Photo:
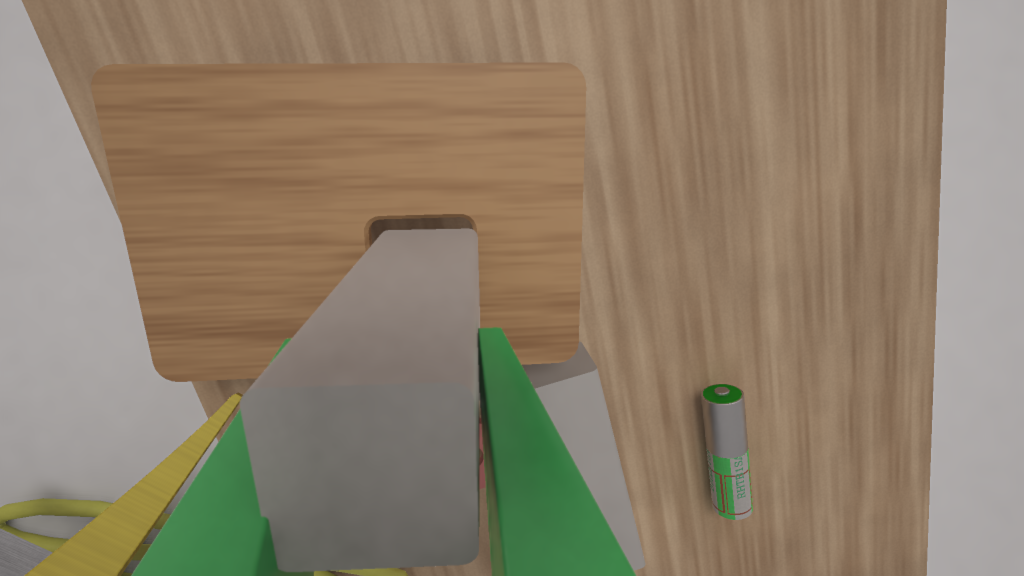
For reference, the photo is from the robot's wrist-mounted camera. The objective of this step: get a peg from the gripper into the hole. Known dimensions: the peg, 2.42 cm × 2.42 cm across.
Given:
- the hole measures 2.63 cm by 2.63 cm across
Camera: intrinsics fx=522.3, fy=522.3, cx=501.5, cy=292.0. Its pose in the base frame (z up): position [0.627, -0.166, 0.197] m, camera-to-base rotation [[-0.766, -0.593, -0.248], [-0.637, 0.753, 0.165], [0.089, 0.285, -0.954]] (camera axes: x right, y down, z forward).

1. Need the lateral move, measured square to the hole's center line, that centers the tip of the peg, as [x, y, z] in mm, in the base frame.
[2.4, 0.5, 0.0]
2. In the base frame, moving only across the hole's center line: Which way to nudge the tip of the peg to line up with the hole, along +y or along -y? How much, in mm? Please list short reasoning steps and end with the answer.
Move right ≈ -2.1 mm, along [-0.77, -0.64, 0.00]
Move toward the bottom of the picture ≈ -1.2 mm, along [-0.64, 0.77, 0.00]
y: -2.1 × -0.64 + -1.2 × 0.77 = 0.4 mm
So: 0.4 mm +y
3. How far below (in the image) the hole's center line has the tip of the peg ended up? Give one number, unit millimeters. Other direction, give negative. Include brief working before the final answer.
Leading end at (431, 276), hole at (423, 269)
Gap along the axis ≈ 2.5 mm
Pushed straight in, it lands at (431, 273)
Its miss has a component of 4.4 px toward the bottom of the picture
Scale that way ≈ 3.75 px/mm
Offset = 4.4 / 3.75 = 1.2 mm
So: 1.2
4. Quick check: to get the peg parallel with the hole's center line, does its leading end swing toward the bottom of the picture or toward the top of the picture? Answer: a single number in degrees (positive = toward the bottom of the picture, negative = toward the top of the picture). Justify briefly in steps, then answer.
Leading end at (431, 276)
50 mm back along its center line: (403, 364)
If it were straight, that would be at (418, 354)
The difference has a component of 9.1 px toward the bottom of the picture
At about 5.64 px/mm, that's 9.1 / 5.64 = 1.6 mm
Its rear end leans asin(1.6 / 50) = 2° that way, so its leading end points toward the top of the picture
So: 2
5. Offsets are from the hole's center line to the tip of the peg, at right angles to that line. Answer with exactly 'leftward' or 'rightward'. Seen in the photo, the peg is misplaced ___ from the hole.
rightward
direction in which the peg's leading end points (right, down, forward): [-0.04, -0.32, 0.95]
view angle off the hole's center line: 14 deg
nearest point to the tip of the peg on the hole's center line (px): (422, 272)
